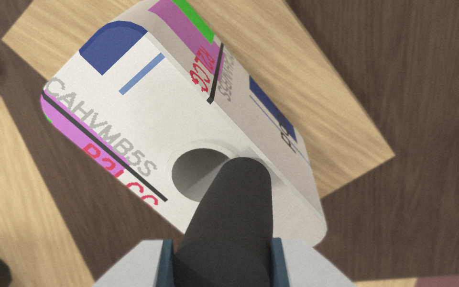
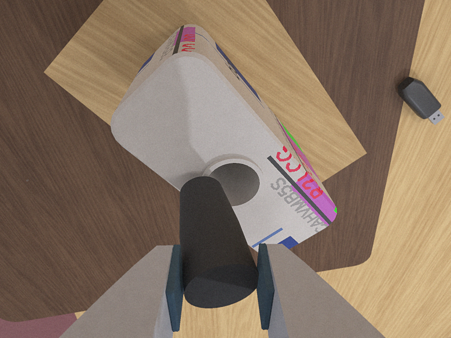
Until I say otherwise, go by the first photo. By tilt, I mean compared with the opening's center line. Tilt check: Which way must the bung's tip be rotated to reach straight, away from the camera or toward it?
The tip must be rotated 3° toward the camera.
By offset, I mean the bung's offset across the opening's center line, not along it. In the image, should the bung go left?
Yes
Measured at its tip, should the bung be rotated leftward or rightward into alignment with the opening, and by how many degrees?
Leftward, 8°
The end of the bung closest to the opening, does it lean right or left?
It leans right.
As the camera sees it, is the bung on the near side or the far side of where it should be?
the near side
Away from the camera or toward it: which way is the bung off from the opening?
toward
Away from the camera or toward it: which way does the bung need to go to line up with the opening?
away
